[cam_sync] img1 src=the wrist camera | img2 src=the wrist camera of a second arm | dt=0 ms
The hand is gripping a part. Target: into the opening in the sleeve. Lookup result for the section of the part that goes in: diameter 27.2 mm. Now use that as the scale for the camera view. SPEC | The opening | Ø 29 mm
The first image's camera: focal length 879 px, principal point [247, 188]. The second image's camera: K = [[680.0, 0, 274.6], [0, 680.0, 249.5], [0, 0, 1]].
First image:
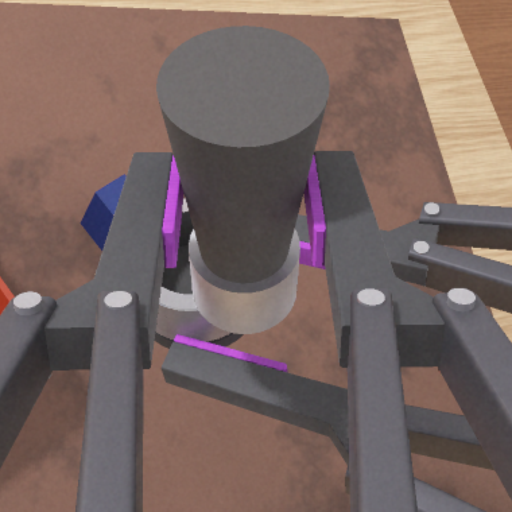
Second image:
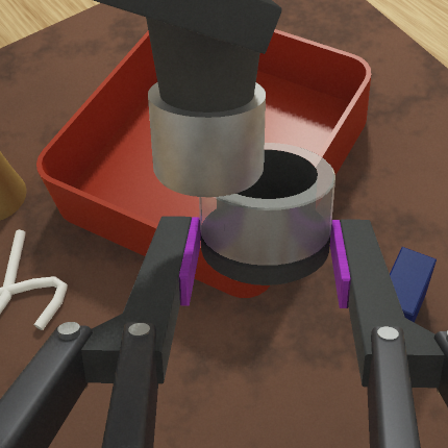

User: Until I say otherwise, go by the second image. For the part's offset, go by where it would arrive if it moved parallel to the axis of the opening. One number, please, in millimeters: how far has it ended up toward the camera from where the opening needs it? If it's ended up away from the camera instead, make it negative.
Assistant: +20 mm
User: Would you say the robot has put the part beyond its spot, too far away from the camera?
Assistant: No
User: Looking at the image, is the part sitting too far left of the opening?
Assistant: Yes
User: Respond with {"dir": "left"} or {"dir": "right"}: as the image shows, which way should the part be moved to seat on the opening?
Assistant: {"dir": "right"}
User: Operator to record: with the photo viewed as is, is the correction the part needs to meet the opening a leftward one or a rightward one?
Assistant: Rightward
